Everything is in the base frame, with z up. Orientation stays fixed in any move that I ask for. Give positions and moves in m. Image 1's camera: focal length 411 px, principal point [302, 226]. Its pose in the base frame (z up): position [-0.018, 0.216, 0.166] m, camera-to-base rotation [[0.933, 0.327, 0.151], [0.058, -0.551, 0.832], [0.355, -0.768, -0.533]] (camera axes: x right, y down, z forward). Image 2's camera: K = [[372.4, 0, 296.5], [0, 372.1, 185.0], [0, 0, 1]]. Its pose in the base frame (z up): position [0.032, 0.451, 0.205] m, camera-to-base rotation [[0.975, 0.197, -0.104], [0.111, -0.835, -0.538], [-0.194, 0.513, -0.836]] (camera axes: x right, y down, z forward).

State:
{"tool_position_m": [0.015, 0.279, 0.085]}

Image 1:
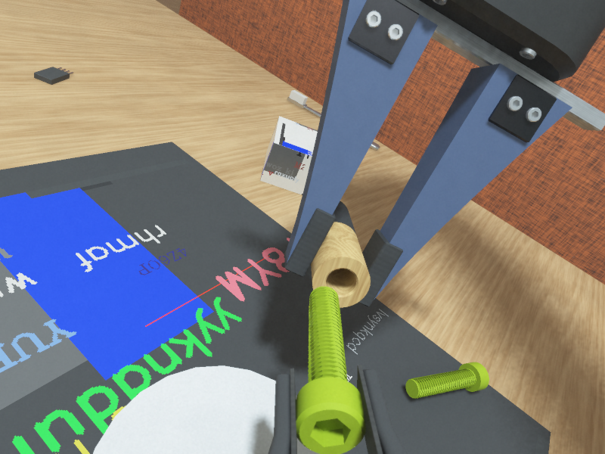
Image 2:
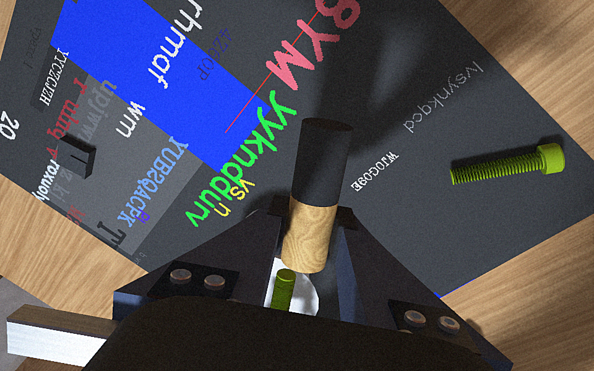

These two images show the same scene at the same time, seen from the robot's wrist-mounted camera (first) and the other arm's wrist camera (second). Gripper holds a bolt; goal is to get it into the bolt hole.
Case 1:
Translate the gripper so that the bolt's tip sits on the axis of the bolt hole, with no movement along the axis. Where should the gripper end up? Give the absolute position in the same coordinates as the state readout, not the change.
[0.022, 0.279, 0.087]
